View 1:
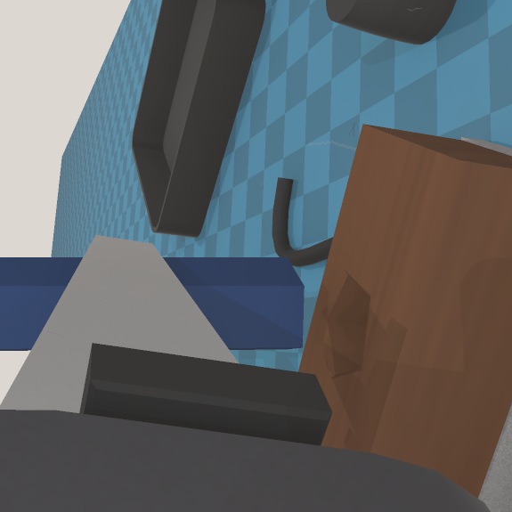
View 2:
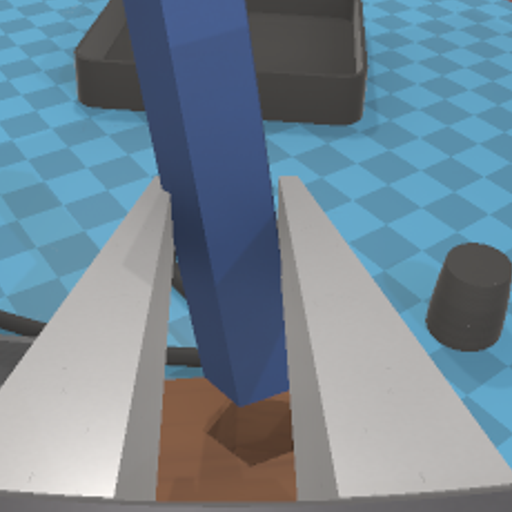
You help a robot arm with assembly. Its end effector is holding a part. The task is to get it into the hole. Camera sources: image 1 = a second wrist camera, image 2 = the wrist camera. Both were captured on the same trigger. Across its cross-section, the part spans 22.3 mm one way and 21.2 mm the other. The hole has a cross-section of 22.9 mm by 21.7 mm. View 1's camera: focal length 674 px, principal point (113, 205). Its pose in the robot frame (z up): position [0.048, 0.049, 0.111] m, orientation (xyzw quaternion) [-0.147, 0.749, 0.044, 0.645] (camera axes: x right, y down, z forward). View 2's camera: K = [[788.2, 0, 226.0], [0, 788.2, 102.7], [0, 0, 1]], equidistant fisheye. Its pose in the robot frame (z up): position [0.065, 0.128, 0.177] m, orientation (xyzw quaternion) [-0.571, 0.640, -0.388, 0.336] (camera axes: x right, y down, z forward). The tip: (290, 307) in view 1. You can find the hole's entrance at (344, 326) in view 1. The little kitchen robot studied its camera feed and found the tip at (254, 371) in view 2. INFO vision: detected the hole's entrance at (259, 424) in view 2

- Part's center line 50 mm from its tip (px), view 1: (76, 307)
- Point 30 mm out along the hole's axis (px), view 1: (213, 307)
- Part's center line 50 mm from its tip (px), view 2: (221, 185)
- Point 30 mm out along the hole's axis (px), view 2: (263, 325)
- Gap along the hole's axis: 0.010 m
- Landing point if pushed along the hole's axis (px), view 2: (253, 402)
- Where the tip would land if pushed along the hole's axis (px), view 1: (332, 313)
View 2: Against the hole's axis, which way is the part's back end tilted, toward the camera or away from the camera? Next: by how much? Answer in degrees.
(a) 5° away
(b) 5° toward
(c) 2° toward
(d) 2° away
c
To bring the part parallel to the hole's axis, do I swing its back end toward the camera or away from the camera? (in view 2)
Away
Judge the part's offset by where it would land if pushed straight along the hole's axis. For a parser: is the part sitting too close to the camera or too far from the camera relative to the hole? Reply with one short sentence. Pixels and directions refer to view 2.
It is too far from the camera.
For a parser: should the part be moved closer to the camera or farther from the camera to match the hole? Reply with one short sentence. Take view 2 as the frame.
It should be moved closer to the camera.
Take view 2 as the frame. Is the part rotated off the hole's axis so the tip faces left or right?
Right
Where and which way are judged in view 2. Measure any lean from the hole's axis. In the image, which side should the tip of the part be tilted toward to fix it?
Left
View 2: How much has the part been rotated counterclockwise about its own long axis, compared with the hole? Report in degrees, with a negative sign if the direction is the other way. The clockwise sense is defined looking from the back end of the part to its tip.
-7
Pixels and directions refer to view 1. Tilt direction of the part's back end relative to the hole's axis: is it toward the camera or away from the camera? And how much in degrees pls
Away, 3°
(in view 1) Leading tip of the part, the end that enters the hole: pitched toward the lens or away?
Toward the lens
